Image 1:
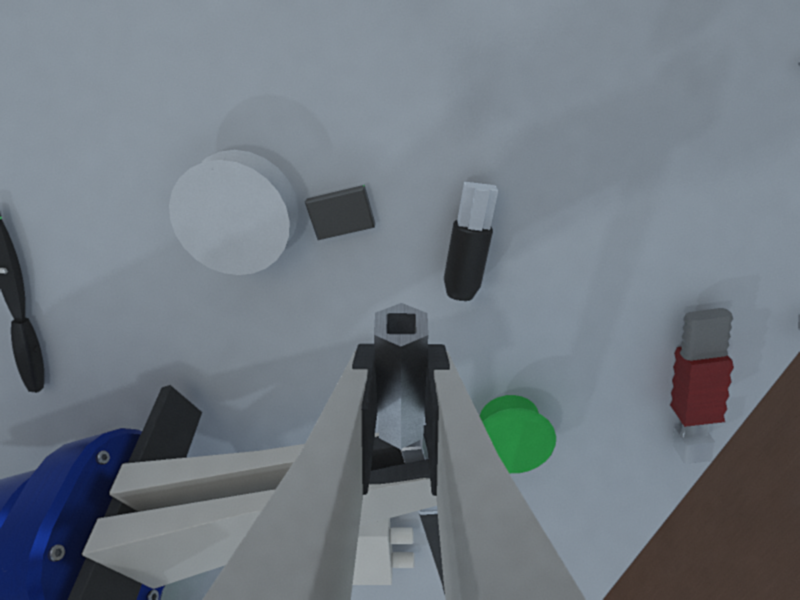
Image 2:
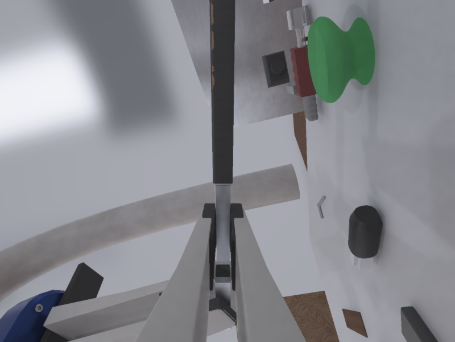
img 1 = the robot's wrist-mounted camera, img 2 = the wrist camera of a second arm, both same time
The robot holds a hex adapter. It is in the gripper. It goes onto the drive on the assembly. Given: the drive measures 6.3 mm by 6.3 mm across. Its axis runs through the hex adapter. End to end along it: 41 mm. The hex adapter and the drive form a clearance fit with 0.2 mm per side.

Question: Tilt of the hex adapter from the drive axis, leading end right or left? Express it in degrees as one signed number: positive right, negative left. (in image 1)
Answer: -10

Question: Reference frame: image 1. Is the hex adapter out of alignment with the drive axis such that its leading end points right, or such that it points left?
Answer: Left
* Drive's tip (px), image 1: (411, 438)
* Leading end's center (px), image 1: (401, 427)
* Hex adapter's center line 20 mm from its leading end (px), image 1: (401, 382)
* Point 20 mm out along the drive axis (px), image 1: (399, 397)
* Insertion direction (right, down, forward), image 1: [0.18, 0.73, 0.66]
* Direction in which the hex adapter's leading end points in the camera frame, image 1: [0.01, 0.74, 0.67]
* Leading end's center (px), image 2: (222, 270)
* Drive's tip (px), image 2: (223, 257)
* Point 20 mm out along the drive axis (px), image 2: (223, 289)
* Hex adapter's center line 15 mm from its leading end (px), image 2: (223, 289)
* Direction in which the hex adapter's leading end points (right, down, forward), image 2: [-0.01, -0.82, -0.57]
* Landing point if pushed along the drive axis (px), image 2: (222, 260)
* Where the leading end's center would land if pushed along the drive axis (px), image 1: (404, 439)

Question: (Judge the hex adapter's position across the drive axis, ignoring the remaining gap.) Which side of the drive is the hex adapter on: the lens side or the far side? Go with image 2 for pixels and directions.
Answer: the lens side
